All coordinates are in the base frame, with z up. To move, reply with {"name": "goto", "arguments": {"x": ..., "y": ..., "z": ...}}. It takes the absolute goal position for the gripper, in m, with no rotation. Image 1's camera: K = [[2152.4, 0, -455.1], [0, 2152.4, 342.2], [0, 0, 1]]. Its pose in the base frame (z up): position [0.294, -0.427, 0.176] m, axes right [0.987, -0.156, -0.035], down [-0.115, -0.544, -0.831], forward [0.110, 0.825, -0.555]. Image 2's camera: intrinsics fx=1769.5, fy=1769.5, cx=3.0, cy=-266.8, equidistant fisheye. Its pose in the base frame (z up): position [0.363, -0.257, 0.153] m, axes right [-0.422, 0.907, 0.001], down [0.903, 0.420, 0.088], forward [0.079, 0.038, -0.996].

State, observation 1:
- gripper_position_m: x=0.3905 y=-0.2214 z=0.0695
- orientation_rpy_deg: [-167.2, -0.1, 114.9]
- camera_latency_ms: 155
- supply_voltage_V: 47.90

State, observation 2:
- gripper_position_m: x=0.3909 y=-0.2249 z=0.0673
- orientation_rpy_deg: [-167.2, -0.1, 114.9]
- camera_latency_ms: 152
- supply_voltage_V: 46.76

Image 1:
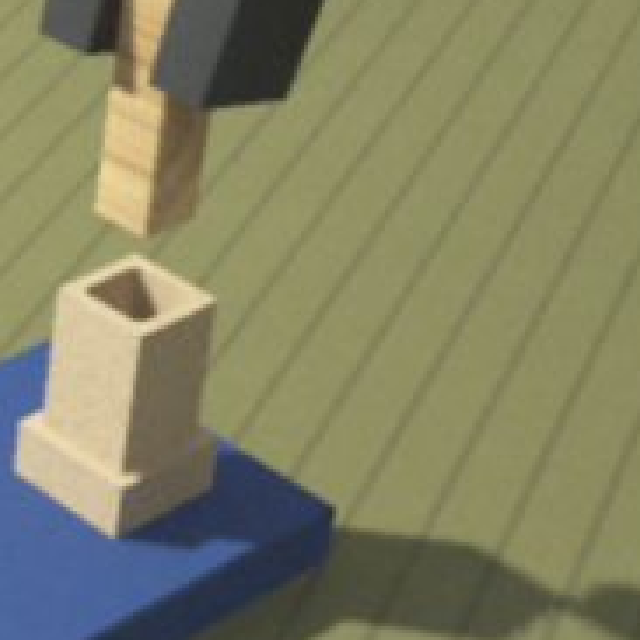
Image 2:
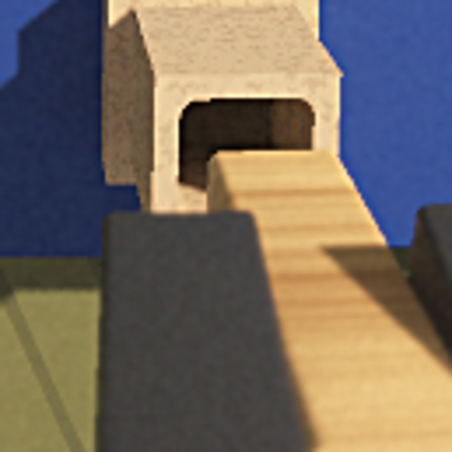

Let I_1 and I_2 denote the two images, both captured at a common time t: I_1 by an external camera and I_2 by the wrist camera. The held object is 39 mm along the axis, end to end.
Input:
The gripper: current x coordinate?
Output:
0.3909

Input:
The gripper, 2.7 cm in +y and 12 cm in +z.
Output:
{"name": "goto", "arguments": {"x": 0.3909, "y": -0.1979, "z": 0.1873}}

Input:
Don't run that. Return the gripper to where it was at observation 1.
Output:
{"name": "goto", "arguments": {"x": 0.3905, "y": -0.2214, "z": 0.0695}}
